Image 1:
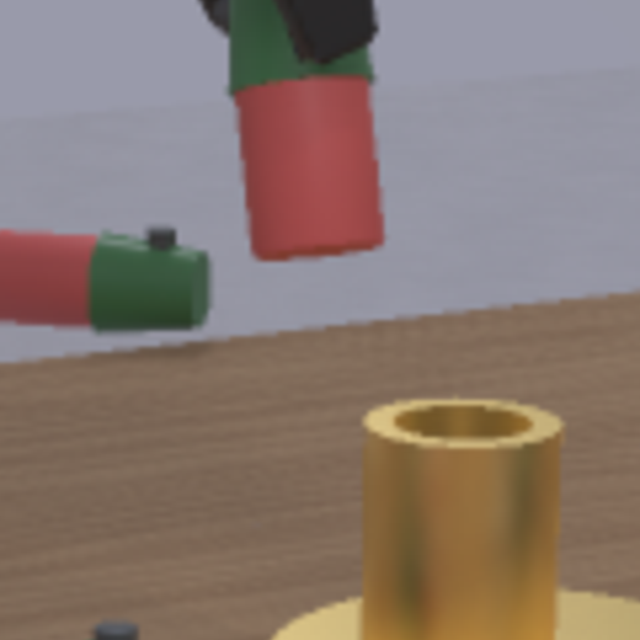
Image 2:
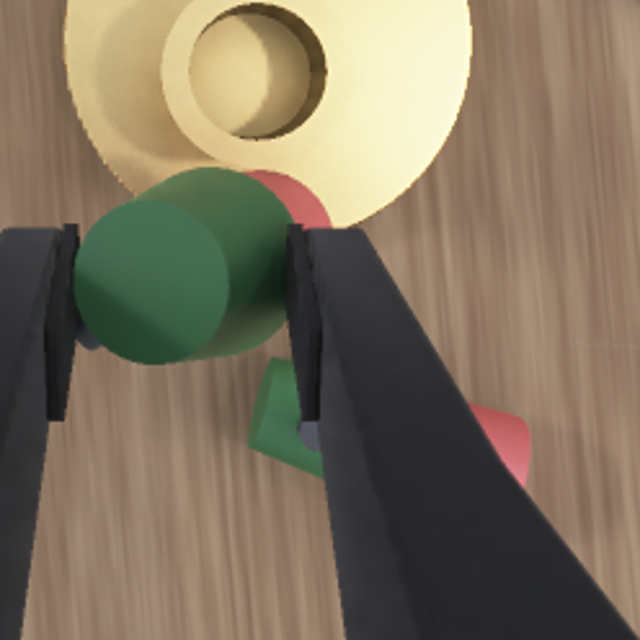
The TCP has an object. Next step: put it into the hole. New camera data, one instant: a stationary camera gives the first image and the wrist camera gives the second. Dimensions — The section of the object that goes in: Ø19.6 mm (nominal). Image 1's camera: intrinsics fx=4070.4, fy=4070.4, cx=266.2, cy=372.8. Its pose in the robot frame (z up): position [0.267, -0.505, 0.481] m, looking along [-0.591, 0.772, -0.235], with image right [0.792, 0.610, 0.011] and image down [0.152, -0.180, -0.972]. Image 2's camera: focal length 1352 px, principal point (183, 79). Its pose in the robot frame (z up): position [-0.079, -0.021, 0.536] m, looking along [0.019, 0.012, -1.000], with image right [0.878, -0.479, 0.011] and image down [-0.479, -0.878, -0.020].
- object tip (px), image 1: (318, 252)
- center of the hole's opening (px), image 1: (463, 422)
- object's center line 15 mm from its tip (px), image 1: (308, 149)
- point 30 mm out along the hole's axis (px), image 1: (467, 224)
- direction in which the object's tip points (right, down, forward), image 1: [0.10, 0.99, -0.06]
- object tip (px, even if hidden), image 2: (263, 244)
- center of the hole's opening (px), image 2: (258, 71)
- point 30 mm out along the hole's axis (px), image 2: (273, 65)
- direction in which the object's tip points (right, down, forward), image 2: [0.30, 0.03, 0.95]
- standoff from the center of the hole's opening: 27 mm
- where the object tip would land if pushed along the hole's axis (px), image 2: (250, 225)
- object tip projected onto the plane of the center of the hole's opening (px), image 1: (316, 434)
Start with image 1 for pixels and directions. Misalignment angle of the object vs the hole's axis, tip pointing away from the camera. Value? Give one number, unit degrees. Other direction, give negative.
-17
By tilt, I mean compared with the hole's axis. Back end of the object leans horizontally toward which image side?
Left
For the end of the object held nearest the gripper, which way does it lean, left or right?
left
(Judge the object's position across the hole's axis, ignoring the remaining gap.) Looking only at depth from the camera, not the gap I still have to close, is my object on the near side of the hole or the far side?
It's on the near side.
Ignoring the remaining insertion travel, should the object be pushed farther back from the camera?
Yes.
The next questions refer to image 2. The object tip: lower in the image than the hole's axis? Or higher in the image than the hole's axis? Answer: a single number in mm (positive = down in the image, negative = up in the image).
23
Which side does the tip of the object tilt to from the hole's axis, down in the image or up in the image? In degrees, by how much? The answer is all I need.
1° down
